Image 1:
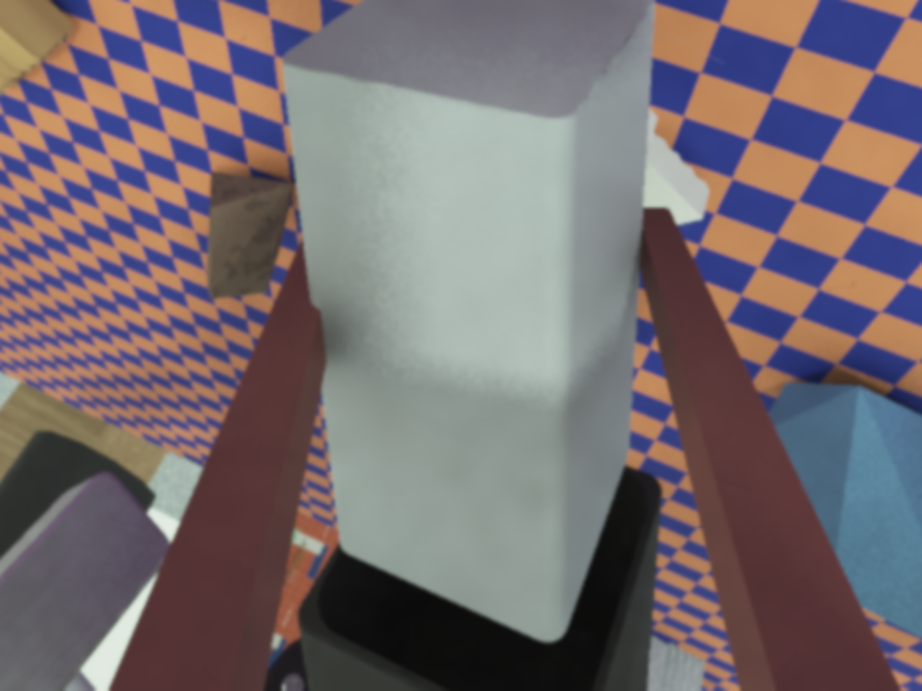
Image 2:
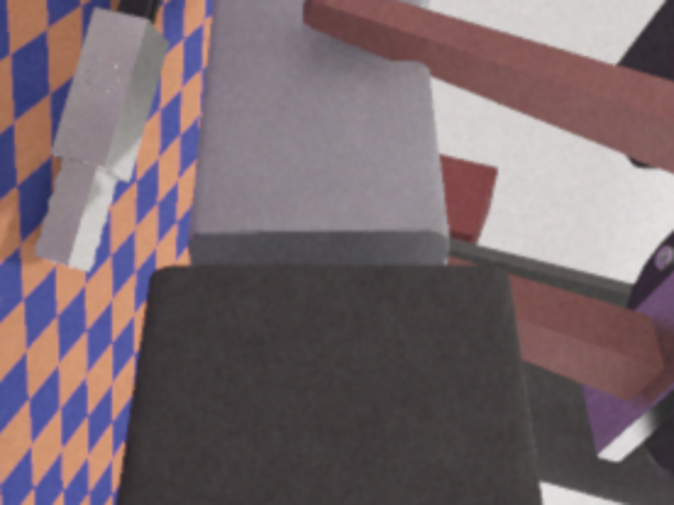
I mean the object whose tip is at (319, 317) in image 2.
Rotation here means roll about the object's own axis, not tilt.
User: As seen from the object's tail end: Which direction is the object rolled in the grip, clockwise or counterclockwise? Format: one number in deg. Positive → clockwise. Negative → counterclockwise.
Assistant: 25
